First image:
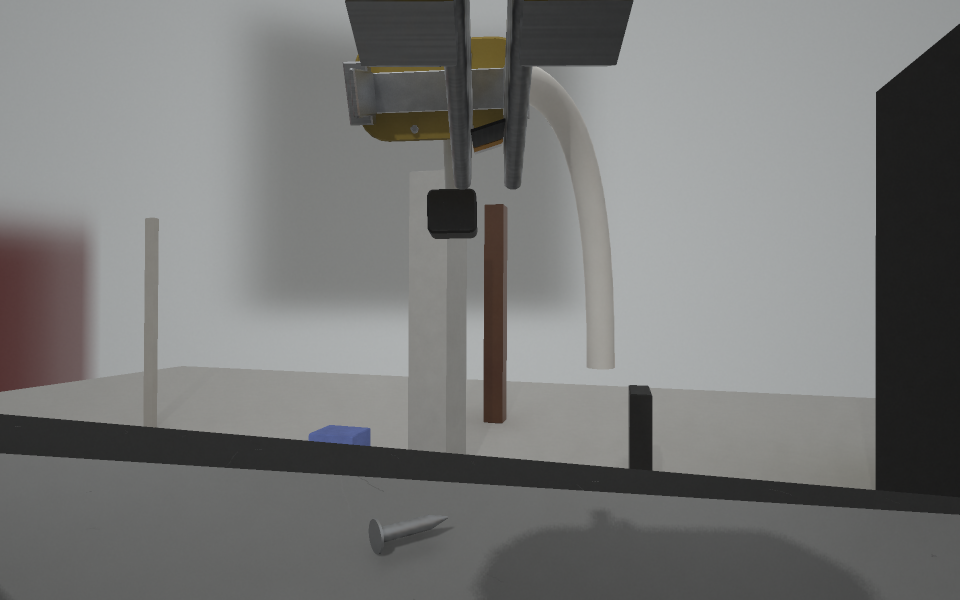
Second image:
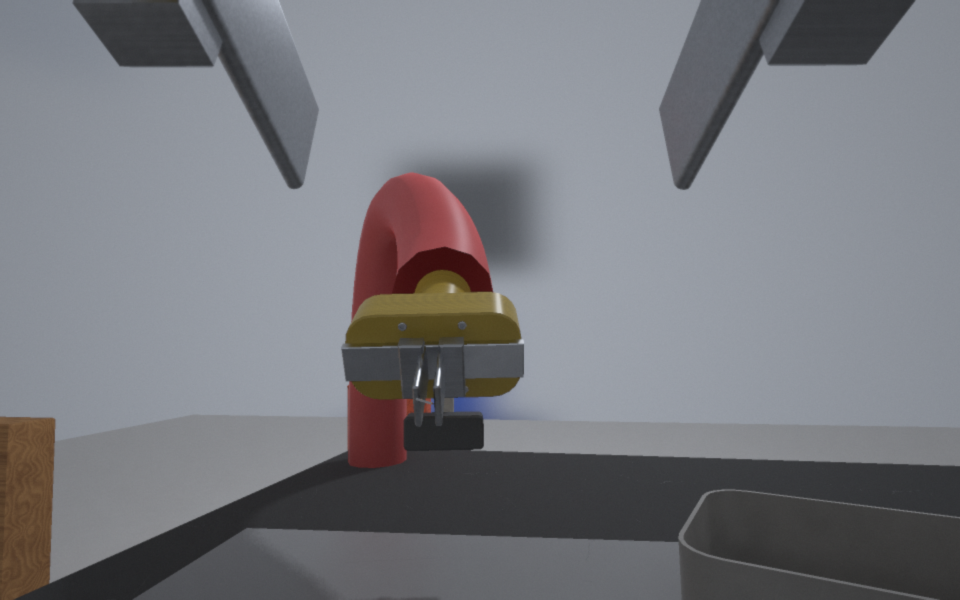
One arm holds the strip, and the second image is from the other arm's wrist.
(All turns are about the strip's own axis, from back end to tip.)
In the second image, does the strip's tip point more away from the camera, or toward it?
toward
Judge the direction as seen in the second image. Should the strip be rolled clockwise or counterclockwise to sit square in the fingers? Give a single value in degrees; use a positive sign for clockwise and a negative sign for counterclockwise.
-18
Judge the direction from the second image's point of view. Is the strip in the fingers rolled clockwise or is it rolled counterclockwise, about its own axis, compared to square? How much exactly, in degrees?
clockwise, 18°
